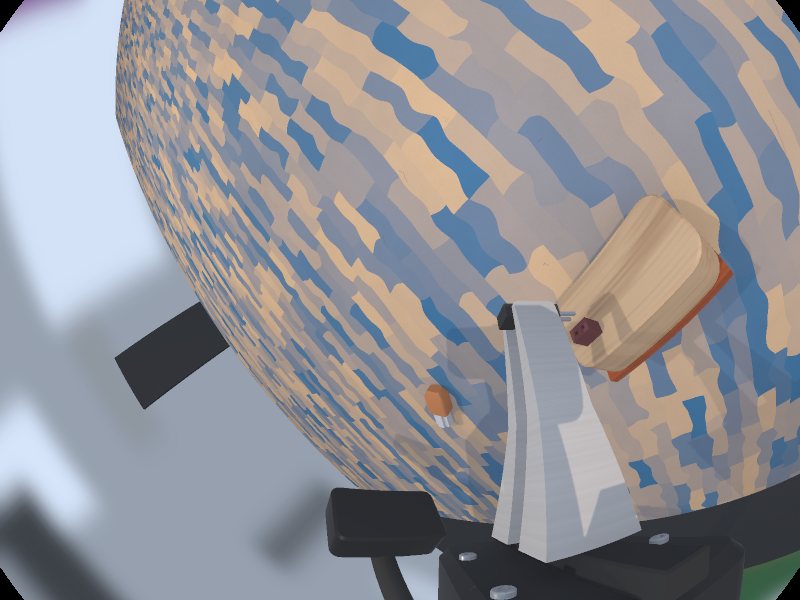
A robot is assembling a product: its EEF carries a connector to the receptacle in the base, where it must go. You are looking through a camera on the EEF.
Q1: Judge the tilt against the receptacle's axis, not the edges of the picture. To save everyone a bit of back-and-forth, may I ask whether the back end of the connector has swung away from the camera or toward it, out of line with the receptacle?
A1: Away

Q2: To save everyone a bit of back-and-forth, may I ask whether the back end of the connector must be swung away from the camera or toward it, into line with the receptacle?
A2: Toward

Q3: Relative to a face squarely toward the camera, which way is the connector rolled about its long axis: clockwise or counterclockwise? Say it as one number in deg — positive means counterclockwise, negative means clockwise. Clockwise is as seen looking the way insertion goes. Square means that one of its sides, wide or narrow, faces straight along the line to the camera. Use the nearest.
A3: 32
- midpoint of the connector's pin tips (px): (572, 316)
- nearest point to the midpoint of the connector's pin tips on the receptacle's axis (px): (561, 325)

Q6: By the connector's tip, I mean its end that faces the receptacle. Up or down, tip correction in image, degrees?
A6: Down 14°

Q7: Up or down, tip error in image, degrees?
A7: Up 14°
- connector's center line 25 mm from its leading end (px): (503, 316)
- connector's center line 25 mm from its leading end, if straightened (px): (513, 298)

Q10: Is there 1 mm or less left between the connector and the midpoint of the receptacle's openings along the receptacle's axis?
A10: no
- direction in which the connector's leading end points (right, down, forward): [1.00, 0.01, -0.02]
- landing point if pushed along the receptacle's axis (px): (589, 321)
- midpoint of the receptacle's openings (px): (578, 330)

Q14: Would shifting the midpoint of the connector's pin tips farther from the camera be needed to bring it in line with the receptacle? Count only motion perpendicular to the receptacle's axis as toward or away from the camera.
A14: yes
